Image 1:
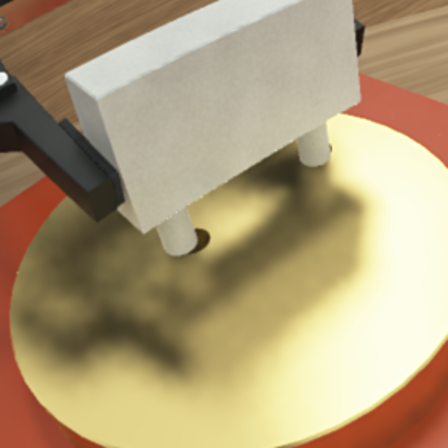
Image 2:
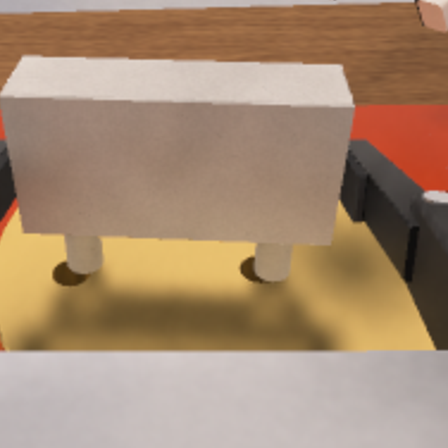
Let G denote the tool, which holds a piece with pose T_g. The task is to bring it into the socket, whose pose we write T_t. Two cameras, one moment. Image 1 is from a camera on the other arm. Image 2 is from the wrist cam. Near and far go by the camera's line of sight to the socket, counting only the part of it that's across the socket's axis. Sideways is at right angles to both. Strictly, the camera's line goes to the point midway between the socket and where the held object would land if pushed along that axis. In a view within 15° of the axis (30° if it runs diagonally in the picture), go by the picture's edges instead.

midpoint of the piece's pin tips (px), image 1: [251, 199]
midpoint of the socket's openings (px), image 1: [257, 192]
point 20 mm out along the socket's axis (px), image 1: [242, 125]
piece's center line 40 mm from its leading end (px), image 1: [219, 54]
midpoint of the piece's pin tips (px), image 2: [178, 266]
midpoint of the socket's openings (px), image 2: [165, 270]
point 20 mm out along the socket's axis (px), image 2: [164, 201]
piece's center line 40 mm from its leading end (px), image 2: [177, 116]
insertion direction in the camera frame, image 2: [-0.01, 0.83, 0.56]
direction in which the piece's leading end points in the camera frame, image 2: [0.00, 0.82, 0.57]
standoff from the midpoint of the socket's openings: 0.2 mm
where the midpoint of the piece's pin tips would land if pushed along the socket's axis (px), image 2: [178, 267]
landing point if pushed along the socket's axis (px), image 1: [251, 200]
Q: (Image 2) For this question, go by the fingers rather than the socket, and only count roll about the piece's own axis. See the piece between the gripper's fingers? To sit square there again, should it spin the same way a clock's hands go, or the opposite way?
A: It should spin the opposite way to a clock's hands, by 4°.
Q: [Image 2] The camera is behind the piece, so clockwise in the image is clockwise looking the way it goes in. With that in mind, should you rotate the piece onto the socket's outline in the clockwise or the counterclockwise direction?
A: Rotate it in the counterclockwise direction.
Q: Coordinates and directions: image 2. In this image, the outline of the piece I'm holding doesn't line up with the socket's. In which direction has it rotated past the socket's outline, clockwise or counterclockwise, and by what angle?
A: Clockwise, 5°.
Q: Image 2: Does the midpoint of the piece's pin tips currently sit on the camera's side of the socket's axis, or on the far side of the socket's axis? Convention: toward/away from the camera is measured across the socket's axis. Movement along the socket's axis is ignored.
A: far side
